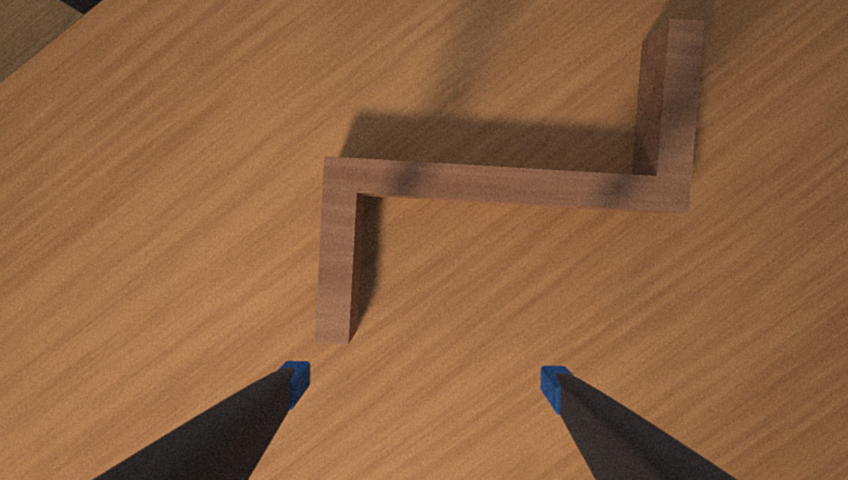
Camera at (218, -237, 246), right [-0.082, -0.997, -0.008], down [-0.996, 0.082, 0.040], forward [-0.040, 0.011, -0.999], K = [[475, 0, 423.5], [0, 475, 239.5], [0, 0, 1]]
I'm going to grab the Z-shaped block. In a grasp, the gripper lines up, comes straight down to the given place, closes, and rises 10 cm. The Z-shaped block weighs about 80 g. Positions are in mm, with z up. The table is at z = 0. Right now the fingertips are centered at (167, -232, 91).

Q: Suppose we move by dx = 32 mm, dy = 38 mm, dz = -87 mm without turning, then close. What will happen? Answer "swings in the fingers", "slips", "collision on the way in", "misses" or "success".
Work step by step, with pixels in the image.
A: Open fingertips: (273, 264) and (421, 266)
Their height above the table: 4 mm
Way in: clear.
The fingers overlap it by 24 mm from their tips.
Width at the pads: 15 mm
Once gripped, the pads press on it head-on.
Weight: about 80 g
Center of mass: (501, 186), 89 mm horizontally from the middle of where it's gripped
The pads can hold that.
Answer: success

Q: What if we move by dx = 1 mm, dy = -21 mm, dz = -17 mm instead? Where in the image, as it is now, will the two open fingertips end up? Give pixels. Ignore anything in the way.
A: (379, 350) and (587, 354)

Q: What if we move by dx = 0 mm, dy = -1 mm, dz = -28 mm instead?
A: (330, 350) and (524, 353)

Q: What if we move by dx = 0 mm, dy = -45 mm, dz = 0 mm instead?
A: (446, 363) and (677, 367)

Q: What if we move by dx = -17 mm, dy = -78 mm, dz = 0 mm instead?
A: (550, 406) and (780, 410)
